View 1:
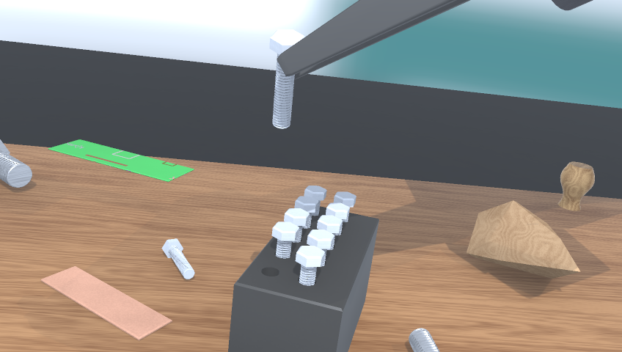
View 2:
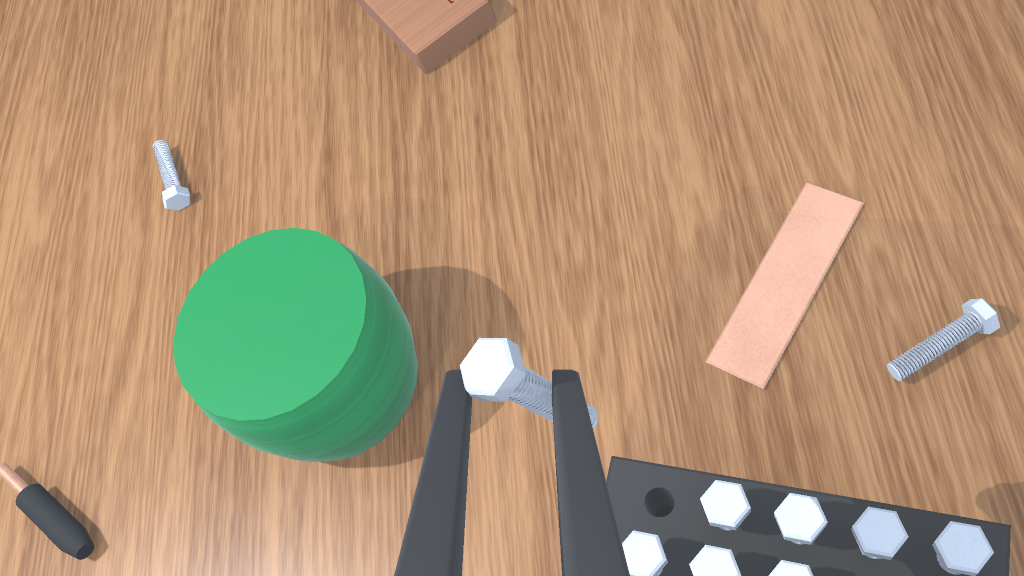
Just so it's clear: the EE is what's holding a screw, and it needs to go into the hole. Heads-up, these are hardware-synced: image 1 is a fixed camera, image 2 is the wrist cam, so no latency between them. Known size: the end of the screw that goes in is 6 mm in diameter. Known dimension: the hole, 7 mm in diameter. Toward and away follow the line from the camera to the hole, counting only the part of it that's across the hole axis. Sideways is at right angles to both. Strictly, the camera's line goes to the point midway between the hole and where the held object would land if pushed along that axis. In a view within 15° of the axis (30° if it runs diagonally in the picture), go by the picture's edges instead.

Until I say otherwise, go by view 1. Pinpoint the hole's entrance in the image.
[270, 271]
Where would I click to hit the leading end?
[281, 123]
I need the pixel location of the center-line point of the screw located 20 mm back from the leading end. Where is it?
[285, 69]
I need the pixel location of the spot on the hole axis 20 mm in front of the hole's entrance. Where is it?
[275, 222]
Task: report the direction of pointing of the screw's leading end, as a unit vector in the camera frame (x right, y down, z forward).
[-0.10, 0.78, 0.62]
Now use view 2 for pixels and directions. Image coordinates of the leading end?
[584, 420]
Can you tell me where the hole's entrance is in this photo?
[659, 502]
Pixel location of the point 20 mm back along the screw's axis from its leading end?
[523, 386]
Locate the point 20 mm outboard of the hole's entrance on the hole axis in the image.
[648, 480]
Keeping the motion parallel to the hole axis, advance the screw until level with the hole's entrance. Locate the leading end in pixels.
[630, 497]
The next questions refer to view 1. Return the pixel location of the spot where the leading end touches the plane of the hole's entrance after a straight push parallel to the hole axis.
[264, 280]
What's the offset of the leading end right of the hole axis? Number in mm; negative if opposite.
-2
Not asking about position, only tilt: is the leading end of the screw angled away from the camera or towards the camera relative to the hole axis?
away
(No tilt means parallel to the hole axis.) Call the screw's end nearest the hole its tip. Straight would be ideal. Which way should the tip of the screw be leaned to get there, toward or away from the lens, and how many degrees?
Toward the lens, 19°
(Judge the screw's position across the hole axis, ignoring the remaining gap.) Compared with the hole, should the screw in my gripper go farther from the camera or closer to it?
It should go farther from the camera.
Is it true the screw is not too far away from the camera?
Yes
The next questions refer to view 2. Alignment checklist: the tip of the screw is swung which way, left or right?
right
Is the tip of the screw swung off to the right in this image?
Yes.
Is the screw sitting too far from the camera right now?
Yes
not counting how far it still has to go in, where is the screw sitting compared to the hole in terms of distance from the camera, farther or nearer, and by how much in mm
farther, 4 mm
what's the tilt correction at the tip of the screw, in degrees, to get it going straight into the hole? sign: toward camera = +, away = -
-9°
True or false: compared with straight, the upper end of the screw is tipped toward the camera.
False
